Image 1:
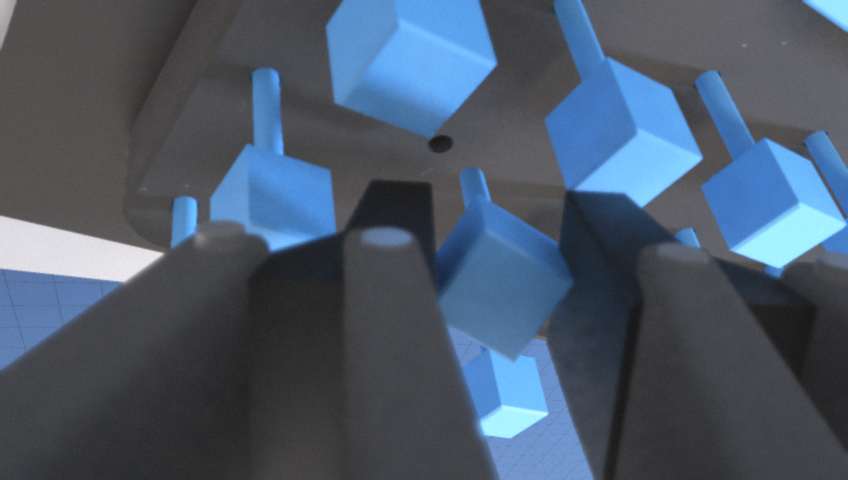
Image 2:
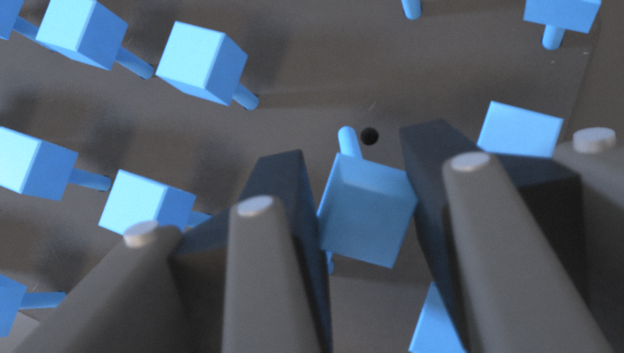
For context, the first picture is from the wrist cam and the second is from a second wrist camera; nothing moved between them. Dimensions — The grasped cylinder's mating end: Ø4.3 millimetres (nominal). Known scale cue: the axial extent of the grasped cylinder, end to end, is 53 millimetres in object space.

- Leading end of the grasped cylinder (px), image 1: (471, 177)
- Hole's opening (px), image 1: (440, 144)
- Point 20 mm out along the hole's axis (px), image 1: (458, 227)
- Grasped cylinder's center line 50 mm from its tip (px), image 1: (498, 288)
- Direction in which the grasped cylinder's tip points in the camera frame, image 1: [-0.01, -0.35, 0.94]
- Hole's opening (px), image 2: (369, 136)
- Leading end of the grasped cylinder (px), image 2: (346, 134)
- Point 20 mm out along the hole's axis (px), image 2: (353, 115)
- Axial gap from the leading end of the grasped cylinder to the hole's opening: 9.5 mm
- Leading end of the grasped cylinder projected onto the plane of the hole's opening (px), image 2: (354, 143)
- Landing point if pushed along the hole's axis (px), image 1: (462, 139)

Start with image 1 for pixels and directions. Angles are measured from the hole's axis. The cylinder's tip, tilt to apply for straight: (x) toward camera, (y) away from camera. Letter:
x

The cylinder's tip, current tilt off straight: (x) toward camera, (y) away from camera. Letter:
y

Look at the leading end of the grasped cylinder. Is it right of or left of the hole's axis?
Right

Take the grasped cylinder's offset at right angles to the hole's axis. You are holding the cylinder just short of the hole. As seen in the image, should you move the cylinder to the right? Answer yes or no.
No
